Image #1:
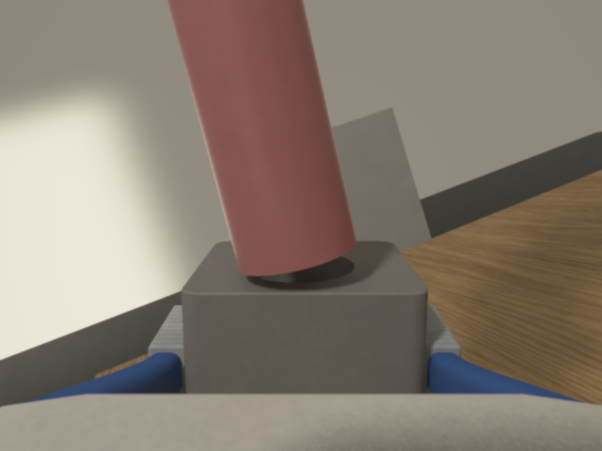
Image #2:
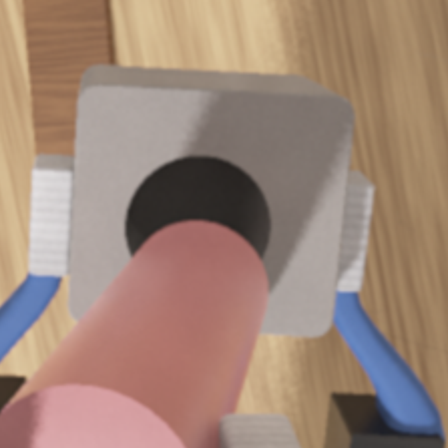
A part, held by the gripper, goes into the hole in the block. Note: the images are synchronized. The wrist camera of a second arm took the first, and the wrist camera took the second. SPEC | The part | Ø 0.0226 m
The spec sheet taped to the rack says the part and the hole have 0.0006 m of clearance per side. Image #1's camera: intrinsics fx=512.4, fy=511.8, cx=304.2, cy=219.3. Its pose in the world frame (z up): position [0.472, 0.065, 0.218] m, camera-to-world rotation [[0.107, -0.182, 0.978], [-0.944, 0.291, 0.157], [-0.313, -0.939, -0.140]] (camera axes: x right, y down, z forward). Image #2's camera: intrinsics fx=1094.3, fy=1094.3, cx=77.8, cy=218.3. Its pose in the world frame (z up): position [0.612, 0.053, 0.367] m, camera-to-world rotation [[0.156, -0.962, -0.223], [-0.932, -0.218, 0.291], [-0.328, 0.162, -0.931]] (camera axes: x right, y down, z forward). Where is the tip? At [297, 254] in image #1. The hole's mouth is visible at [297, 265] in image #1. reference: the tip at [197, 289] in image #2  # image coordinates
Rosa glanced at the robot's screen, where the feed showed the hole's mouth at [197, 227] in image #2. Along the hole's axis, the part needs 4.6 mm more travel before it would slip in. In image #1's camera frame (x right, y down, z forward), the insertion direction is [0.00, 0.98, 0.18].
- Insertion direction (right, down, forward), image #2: [0.02, -0.22, 0.97]
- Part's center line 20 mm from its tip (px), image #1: [272, 150]
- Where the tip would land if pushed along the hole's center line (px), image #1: [297, 278]
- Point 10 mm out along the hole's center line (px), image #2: [203, 242]
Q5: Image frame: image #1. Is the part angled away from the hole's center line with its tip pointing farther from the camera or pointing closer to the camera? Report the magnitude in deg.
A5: 0 degrees
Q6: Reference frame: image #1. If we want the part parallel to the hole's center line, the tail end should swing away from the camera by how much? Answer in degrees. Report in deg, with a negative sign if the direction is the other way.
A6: 0
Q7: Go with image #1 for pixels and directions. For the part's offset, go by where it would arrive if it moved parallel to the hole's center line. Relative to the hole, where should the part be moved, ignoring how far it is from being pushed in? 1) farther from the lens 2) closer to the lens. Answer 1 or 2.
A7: 1
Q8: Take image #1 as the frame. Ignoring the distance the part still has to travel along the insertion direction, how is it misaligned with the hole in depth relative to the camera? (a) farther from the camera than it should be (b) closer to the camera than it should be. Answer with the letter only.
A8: b
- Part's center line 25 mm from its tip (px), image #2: [171, 336]
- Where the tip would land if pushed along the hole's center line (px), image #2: [195, 281]
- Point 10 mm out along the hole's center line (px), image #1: [297, 217]
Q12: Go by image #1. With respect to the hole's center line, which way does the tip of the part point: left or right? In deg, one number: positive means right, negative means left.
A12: 13
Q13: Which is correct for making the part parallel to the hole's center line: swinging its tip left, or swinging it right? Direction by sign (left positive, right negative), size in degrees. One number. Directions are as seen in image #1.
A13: 13
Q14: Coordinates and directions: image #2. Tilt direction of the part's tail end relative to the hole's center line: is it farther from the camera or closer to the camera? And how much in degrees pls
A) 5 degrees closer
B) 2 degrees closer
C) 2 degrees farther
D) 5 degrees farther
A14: A
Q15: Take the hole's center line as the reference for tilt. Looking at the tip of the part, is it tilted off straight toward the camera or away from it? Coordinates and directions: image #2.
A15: Away
